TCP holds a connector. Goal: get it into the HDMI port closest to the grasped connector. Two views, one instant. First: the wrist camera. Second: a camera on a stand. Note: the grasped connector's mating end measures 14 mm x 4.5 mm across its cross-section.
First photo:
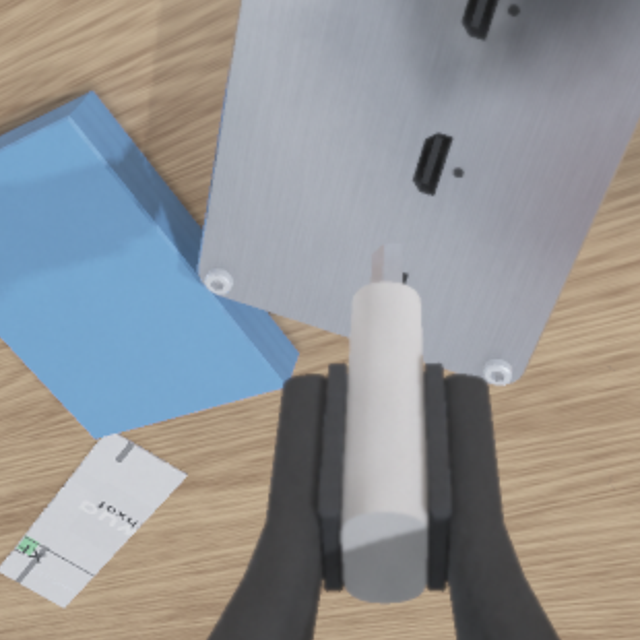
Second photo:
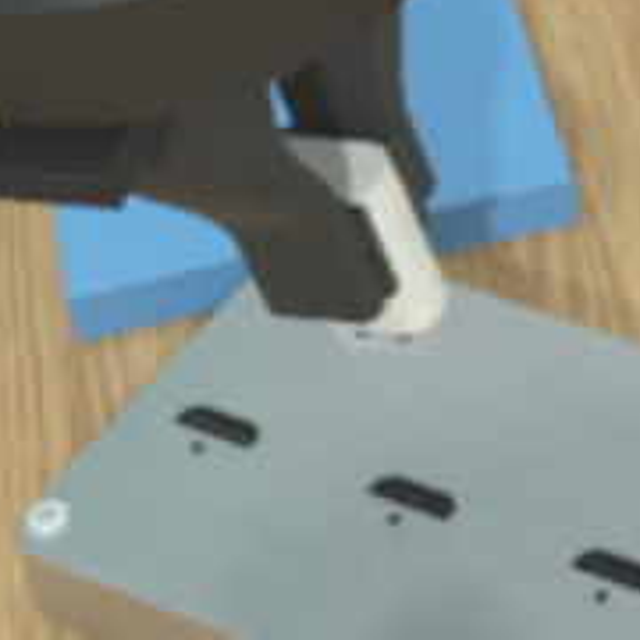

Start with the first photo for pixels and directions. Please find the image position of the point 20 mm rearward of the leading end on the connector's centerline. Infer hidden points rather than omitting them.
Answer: (386, 398)
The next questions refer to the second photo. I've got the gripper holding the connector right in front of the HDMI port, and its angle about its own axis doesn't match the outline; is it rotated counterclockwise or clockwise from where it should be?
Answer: It's rotated 12.6° counterclockwise from where it should be.
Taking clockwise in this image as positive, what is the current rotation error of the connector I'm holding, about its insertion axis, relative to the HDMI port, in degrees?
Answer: -12.6°
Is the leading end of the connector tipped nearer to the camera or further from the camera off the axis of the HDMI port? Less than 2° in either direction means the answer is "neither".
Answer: further
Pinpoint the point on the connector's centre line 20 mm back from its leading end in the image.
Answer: (357, 254)
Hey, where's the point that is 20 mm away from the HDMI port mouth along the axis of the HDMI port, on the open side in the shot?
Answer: (395, 397)
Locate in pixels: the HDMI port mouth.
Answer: (414, 495)
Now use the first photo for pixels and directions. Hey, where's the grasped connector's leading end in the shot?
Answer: (386, 275)
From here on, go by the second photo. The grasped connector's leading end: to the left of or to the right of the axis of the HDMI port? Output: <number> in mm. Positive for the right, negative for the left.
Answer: 1.6
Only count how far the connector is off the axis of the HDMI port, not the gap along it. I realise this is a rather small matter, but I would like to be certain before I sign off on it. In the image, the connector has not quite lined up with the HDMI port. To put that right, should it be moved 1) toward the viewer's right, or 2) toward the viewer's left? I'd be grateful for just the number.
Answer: 2
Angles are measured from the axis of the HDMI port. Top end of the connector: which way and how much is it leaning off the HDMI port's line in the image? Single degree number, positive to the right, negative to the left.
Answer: -8.5°
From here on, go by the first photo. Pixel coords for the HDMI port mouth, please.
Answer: (431, 163)
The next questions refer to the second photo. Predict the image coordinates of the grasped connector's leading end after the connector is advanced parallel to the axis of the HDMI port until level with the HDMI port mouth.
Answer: (423, 482)
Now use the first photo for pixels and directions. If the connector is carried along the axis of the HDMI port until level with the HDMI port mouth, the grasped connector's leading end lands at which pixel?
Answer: (416, 160)
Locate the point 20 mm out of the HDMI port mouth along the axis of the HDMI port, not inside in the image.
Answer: (413, 240)
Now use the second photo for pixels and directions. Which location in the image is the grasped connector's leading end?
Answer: (396, 341)
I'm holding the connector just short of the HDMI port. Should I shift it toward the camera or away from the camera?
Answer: I should shift it toward the camera.
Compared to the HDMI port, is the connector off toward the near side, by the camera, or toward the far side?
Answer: Toward the far side, 2.2 mm.
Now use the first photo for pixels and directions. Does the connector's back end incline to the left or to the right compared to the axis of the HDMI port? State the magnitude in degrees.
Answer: right, 11.2°
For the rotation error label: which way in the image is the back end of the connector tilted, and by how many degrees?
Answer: Right, 11.2°
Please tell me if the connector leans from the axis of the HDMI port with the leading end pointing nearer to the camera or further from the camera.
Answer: nearer
